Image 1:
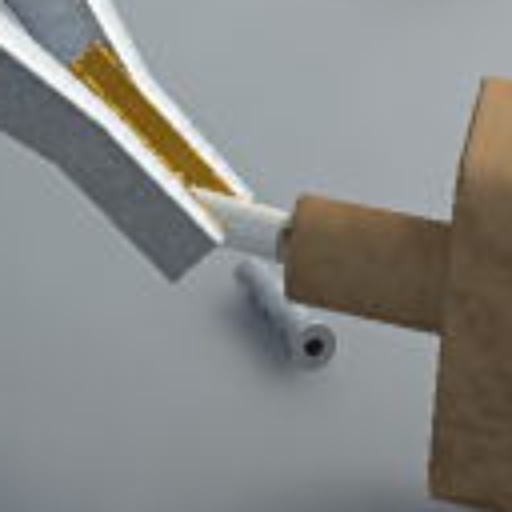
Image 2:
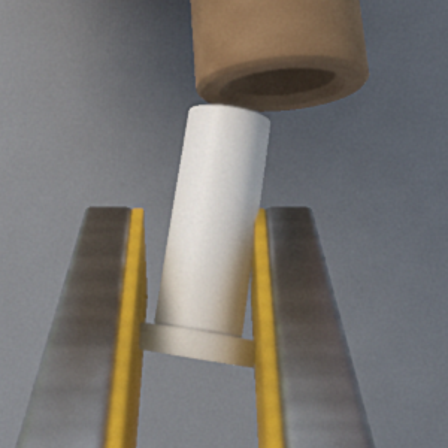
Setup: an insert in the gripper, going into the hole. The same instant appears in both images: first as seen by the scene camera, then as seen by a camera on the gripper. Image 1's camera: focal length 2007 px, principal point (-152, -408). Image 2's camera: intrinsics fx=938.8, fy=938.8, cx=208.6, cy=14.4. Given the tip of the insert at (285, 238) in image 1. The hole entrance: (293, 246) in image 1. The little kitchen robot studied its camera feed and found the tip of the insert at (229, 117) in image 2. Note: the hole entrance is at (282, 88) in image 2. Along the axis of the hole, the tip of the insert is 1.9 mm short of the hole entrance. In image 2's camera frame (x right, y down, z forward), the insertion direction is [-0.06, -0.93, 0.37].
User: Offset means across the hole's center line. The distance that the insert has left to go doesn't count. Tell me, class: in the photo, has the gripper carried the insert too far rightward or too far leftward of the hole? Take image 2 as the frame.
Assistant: It has carried it too far leftward.
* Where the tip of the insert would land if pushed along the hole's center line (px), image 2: (228, 96)
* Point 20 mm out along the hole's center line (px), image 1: (157, 216)

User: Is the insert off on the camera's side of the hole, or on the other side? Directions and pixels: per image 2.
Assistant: the other side

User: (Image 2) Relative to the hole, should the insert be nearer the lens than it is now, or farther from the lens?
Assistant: Nearer
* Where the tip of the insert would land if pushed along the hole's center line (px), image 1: (299, 241)
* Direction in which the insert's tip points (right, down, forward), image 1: [0.82, 0.09, -0.57]

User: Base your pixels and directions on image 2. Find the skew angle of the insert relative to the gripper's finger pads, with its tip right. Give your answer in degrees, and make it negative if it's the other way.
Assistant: 8.7
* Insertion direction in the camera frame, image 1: [0.92, 0.10, -0.38]
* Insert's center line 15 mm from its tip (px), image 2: (203, 291)

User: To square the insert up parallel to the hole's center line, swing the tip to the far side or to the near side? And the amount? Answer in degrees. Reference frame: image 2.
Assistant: Far side, 0.6°

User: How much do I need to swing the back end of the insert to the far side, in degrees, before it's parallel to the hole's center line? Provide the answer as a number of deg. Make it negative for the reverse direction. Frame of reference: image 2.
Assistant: -0.6
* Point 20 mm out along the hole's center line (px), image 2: (306, 327)

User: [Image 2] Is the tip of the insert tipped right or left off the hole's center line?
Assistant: Right
